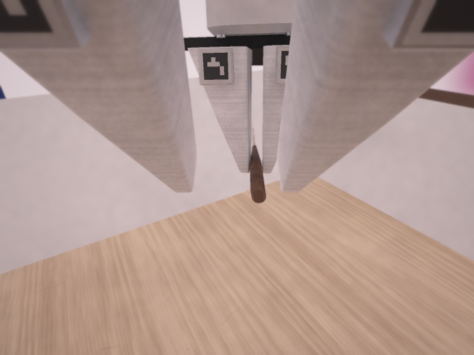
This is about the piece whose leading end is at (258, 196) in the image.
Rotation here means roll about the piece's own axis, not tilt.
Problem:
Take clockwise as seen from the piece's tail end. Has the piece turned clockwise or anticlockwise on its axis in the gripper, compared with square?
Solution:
Clockwise

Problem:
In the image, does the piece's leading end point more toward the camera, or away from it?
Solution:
Toward

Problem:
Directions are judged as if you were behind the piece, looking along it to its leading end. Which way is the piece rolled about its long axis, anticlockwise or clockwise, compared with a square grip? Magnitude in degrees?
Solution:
Clockwise, 9°
